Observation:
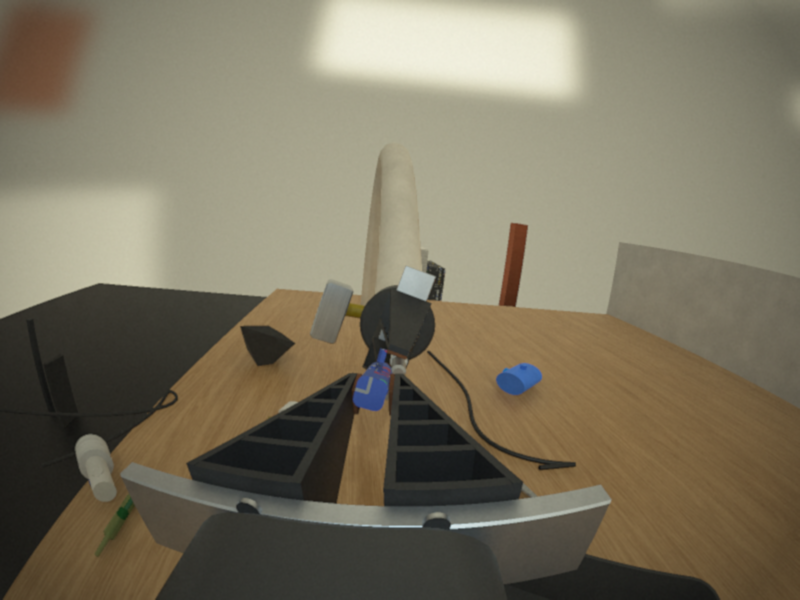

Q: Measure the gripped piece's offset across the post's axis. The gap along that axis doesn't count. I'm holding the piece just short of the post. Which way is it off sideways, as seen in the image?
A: Left.
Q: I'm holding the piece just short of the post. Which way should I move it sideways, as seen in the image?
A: Right.
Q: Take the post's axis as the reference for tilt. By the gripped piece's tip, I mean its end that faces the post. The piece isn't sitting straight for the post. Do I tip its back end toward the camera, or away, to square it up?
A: Away
